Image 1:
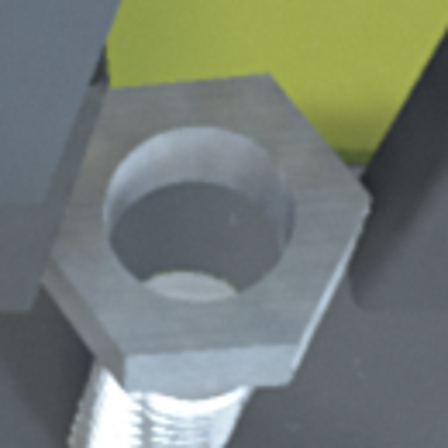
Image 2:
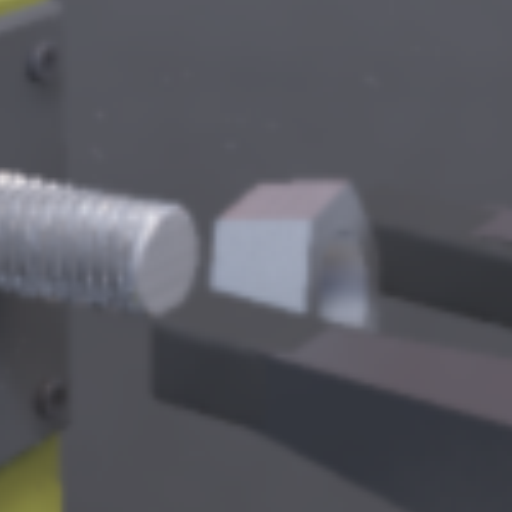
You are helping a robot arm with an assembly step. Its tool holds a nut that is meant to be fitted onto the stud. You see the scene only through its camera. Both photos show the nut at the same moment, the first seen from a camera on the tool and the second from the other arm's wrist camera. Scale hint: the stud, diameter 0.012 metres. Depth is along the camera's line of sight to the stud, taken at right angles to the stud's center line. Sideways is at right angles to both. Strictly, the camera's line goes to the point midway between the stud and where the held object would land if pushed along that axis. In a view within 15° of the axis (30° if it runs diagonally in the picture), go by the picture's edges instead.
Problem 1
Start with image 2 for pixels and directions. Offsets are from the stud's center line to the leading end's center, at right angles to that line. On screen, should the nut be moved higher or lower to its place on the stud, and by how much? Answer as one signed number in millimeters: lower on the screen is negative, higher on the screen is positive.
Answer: +1.2 mm

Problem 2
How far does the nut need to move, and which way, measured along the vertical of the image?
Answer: 1.2 mm toward the top

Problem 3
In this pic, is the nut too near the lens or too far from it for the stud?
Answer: Too far

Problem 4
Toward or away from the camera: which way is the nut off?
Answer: Away from the camera

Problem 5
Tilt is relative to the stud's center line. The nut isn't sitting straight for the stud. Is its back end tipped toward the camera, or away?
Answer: Away

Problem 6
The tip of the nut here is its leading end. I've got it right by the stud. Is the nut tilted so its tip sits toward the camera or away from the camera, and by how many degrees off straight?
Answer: Tip toward the camera, 5°

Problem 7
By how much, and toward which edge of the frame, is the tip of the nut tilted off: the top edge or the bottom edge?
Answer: 10° toward the bottom edge

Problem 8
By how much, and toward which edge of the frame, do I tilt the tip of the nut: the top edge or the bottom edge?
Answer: 10° toward the top edge

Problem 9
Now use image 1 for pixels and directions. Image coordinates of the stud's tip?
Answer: (188, 337)

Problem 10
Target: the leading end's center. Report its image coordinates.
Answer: (192, 262)

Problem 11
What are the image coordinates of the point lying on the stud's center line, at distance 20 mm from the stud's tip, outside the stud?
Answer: (241, 214)

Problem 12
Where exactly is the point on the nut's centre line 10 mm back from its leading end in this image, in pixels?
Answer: (198, 213)

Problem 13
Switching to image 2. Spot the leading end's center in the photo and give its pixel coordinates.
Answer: (250, 291)

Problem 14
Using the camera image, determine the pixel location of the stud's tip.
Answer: (168, 263)

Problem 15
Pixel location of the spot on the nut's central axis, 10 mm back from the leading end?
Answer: (341, 291)

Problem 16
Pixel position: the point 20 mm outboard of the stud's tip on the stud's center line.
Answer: (339, 295)

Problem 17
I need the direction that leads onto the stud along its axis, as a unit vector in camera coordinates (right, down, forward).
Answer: [-0.90, -0.11, 0.41]

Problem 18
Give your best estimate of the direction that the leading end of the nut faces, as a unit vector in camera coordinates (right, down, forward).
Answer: [-0.95, 0.04, 0.31]

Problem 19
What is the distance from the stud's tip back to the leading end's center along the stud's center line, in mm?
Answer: 9.0

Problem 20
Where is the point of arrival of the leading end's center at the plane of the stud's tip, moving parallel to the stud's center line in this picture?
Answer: (174, 277)

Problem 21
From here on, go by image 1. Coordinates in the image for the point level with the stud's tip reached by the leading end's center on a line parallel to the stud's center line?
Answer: (171, 314)

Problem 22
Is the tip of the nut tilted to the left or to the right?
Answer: The tip is tilted to the right.

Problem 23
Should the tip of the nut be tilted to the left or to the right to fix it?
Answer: The tip should be tilted to the left.

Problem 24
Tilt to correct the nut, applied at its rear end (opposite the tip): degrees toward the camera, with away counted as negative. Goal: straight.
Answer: -10°

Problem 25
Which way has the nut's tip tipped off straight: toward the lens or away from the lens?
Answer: Away from the lens, by 10°.
